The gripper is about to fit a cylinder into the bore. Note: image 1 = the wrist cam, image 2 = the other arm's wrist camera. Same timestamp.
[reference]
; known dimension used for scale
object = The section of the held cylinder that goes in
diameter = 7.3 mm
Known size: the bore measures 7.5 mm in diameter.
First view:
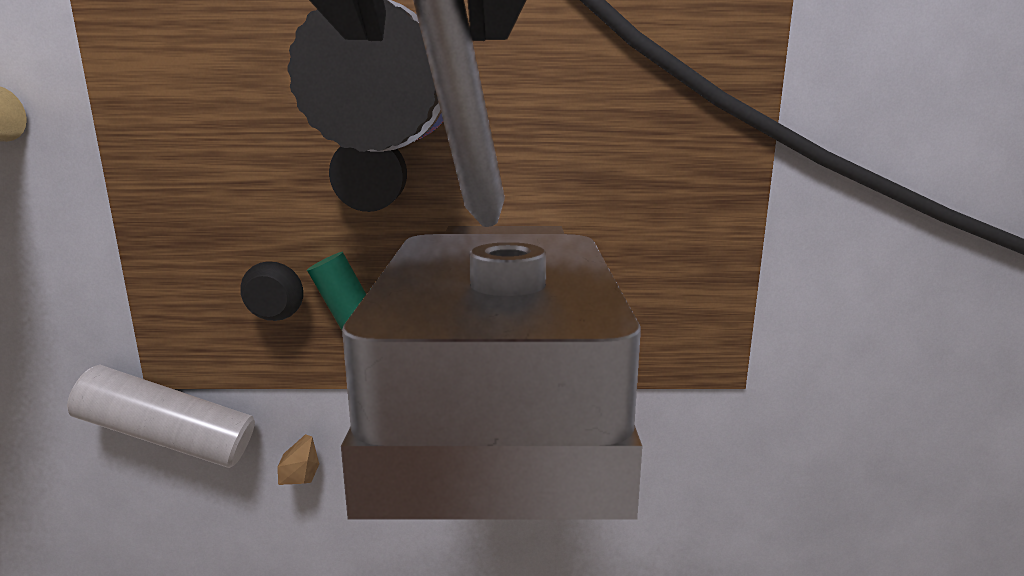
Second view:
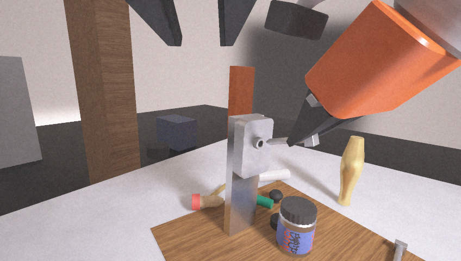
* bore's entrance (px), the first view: (507, 250)
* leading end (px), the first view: (489, 222)
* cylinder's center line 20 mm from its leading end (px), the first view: (465, 117)
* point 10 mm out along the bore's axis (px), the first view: (507, 198)
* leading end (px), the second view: (266, 141)
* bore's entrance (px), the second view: (260, 144)
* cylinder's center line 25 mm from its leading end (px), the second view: (285, 140)
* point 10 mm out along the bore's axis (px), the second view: (266, 146)
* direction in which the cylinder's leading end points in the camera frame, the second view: [-0.70, 0.09, 0.71]
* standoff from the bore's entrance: 6.3 mm
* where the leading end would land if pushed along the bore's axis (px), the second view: (263, 140)
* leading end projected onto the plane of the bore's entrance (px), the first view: (489, 255)
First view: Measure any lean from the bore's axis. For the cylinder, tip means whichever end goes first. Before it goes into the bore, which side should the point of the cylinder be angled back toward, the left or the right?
It should be angled back toward the left.
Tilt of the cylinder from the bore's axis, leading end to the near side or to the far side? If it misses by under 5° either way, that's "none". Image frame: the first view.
far side
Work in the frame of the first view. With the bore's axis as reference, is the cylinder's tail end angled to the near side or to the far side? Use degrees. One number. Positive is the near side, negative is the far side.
18
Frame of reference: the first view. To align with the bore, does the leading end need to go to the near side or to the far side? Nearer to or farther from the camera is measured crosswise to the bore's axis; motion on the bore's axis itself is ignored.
far side
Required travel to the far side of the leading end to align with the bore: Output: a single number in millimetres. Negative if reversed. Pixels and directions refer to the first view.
3.9
